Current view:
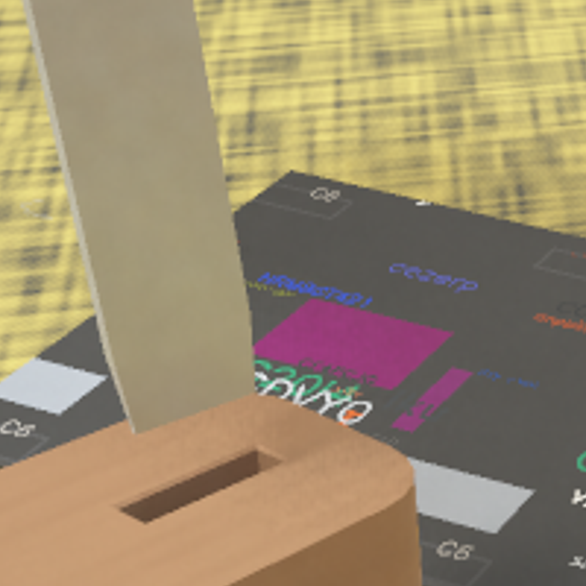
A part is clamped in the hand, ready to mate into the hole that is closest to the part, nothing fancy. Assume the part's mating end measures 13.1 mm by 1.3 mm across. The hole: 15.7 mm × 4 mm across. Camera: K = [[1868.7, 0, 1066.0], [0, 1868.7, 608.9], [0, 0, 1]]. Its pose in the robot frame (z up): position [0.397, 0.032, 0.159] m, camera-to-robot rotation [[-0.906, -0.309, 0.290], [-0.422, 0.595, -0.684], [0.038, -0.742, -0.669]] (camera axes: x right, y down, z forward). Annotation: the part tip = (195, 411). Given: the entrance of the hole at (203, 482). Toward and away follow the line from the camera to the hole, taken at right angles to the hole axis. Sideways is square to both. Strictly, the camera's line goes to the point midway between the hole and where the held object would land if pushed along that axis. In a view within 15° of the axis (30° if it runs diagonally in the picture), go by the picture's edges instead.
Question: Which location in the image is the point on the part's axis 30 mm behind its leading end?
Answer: (129, 95)
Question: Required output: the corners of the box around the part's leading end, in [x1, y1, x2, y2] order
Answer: [132, 389, 255, 434]
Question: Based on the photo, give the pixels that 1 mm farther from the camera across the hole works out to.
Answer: 5.2
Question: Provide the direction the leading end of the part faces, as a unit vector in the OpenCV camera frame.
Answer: [-0.09, 0.82, 0.57]
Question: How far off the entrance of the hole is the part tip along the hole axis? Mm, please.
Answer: 9 mm
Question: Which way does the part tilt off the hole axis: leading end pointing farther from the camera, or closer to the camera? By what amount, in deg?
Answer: Farther, 1 deg
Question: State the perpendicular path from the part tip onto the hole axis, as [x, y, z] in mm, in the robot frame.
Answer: [1.8, -1.3, -0.2]
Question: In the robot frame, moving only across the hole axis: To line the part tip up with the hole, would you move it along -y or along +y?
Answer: -y
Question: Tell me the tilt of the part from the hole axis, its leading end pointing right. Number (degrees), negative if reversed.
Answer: 3
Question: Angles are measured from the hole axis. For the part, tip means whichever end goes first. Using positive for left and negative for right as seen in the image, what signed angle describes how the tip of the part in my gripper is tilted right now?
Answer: -3°
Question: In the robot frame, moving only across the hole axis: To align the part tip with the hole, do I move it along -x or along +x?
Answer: +x
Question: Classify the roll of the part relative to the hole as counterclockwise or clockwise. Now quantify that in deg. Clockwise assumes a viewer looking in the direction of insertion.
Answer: Clockwise, 9 deg
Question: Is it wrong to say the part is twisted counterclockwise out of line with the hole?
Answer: Yes
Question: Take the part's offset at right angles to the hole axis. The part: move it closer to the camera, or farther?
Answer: Farther
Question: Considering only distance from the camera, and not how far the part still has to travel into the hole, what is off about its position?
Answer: It is too close to the camera
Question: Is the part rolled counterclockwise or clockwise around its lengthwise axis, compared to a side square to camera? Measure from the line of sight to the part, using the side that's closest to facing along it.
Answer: Counterclockwise
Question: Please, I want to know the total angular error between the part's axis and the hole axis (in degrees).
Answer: 3 deg
